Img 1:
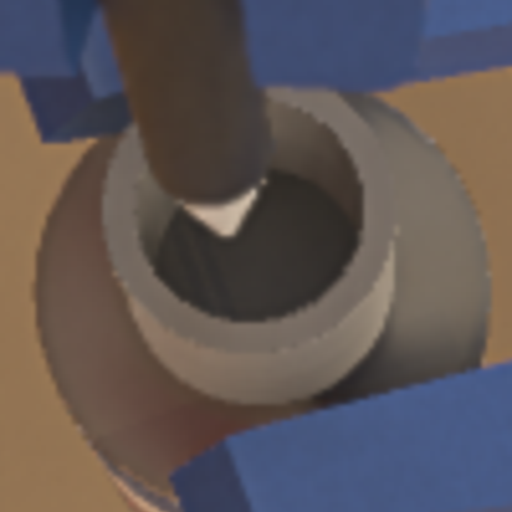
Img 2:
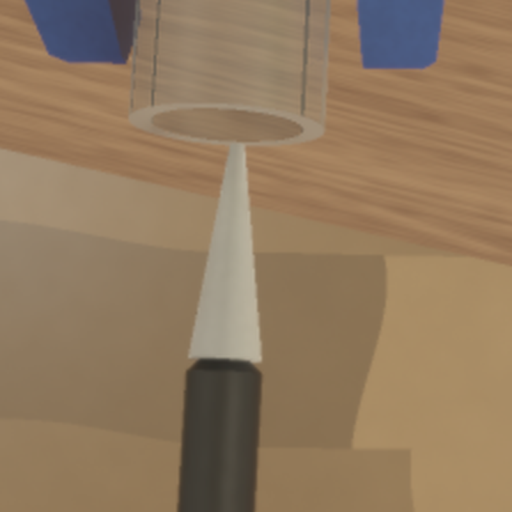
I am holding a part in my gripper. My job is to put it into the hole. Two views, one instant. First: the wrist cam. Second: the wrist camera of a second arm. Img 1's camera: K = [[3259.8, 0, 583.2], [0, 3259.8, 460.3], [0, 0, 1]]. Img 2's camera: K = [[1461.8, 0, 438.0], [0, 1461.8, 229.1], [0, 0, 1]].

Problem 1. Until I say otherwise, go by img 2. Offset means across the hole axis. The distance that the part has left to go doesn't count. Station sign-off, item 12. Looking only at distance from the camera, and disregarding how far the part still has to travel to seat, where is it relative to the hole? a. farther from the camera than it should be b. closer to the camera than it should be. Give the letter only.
a
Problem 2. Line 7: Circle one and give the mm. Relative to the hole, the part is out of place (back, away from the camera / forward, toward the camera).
Back, away from the camera, 1.4 mm
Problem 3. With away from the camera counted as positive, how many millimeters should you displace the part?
-1.4 mm
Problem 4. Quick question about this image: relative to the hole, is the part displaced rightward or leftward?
It's displaced rightward.
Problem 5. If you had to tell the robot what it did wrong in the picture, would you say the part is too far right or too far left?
I'd say it's too far right.
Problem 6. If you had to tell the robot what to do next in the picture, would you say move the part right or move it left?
I'd say move it left.
